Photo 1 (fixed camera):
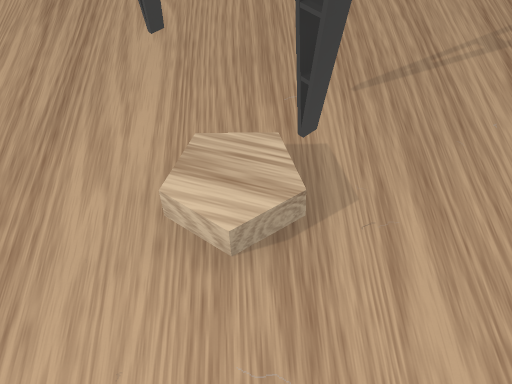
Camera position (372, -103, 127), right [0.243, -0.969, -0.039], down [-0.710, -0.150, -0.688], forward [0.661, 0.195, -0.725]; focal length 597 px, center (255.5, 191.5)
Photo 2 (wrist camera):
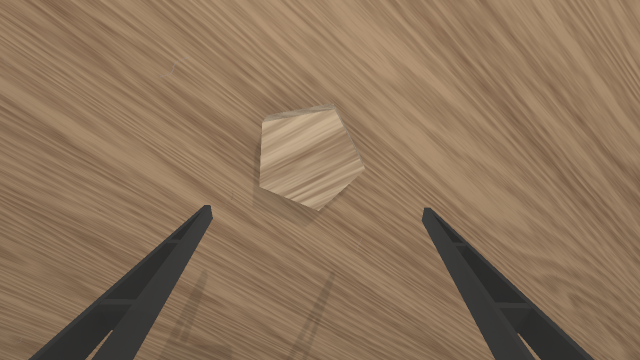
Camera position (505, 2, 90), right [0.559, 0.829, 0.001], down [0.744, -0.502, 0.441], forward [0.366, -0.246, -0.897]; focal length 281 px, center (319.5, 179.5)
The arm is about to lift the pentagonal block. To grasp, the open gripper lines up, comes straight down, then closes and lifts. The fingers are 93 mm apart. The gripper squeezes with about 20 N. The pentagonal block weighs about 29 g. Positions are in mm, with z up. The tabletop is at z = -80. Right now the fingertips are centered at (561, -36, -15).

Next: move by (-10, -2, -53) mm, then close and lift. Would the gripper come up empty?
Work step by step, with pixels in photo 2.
Open fingertips: (229, 153) and (384, 155)
Their height above the table: 12 mm
Way in: clear.
The fingers overlap it by 5 mm from their tips.
Width at the pads: 59 mm
Once gripped, the pads press on it about 20° from head-on.
Weight: about 29 g
Center of mass: (308, 156), 5 mm horizontally from the middle of where it's gripped
The pads can hold that.
Answer: No

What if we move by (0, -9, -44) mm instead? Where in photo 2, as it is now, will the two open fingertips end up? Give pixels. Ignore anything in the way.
(226, 178) and (384, 180)

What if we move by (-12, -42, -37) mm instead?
(165, 196) and (326, 198)
